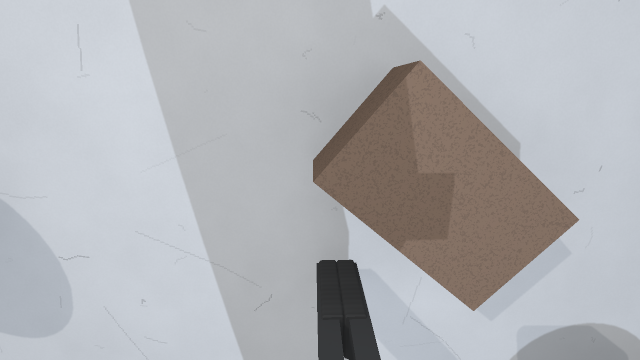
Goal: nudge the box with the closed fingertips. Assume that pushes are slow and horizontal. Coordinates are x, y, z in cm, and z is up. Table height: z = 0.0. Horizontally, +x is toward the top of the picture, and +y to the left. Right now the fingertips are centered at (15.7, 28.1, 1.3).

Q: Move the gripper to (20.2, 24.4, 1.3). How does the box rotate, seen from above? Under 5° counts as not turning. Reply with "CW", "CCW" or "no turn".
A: no turn

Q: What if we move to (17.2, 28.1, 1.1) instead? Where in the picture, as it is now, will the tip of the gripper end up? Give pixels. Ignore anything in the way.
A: (336, 247)
